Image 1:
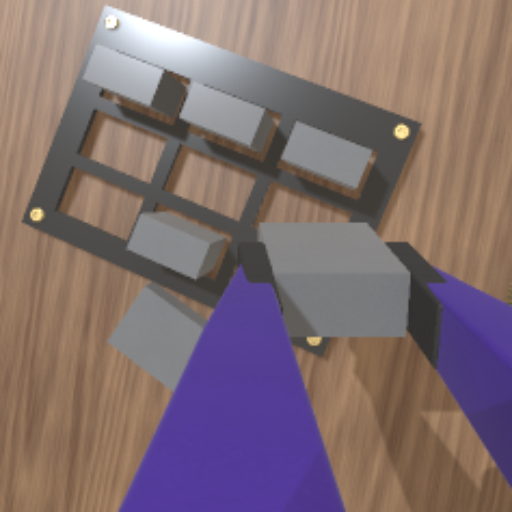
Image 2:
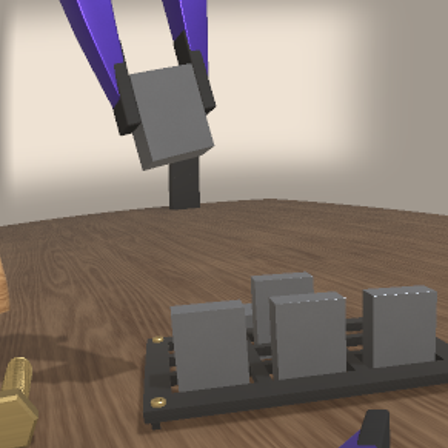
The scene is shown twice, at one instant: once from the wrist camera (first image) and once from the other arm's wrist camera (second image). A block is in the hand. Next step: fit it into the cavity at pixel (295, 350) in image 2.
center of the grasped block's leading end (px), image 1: (311, 248)
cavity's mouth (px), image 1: (209, 182)
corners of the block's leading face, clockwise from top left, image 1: (258, 222), (366, 222), (363, 273), (257, 273)
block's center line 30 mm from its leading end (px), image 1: (335, 294)
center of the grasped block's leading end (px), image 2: (178, 158)
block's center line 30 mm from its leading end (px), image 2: (159, 88)
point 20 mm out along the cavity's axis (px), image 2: (293, 303)
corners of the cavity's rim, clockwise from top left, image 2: (254, 347), (325, 340), (337, 352), (261, 360)
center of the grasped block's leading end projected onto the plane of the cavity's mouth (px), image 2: (190, 360)
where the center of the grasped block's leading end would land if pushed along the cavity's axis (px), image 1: (317, 232)
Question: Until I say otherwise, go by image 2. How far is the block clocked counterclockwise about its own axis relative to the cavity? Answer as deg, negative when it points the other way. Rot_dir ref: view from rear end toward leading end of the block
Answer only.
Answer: 21
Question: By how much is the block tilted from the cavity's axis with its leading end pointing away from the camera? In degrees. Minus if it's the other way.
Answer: -7
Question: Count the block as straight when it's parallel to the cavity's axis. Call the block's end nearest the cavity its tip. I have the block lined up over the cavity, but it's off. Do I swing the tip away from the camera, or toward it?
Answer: Away from the camera.
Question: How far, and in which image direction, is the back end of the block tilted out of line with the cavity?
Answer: 16° to the left
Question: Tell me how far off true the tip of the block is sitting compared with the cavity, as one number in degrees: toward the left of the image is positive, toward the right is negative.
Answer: -16°
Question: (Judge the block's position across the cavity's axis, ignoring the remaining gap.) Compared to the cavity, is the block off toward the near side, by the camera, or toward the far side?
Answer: Toward the near side, 3.3 mm.
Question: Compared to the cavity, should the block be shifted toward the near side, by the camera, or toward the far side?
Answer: Toward the far side, 3.3 mm.
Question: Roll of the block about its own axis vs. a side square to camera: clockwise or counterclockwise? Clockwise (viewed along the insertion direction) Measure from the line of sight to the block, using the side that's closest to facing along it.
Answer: counterclockwise
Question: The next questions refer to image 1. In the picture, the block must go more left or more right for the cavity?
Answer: More left
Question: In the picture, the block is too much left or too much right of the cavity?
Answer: Too much right
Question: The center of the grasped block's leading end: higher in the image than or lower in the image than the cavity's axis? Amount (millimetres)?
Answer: lower, 18.7 mm
